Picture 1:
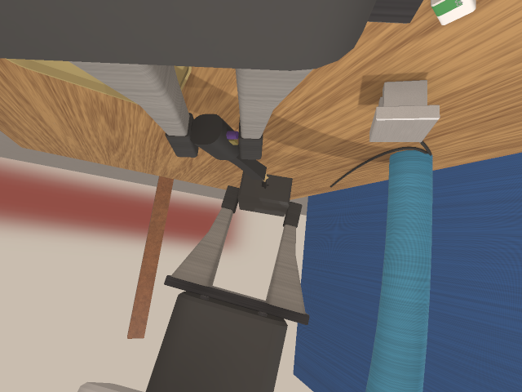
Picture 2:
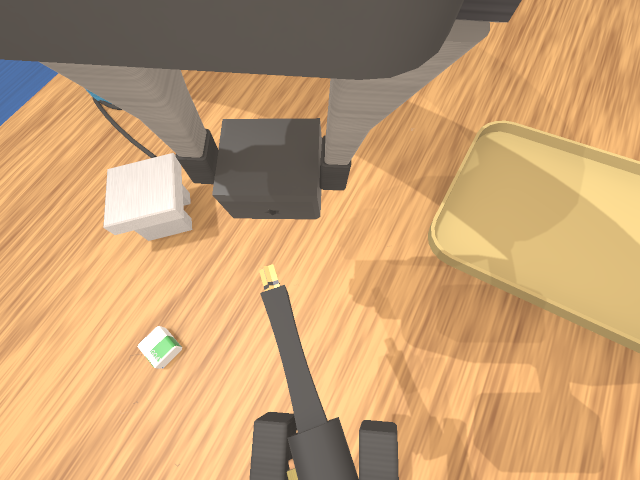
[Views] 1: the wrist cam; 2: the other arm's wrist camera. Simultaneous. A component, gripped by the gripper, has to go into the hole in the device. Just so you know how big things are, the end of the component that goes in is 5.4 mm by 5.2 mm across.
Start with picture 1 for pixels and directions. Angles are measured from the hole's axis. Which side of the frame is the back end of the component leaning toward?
Left

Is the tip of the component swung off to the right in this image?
Yes.

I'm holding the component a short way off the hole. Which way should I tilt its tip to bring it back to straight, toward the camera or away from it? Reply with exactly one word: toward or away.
toward

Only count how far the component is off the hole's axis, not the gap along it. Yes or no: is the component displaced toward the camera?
Yes
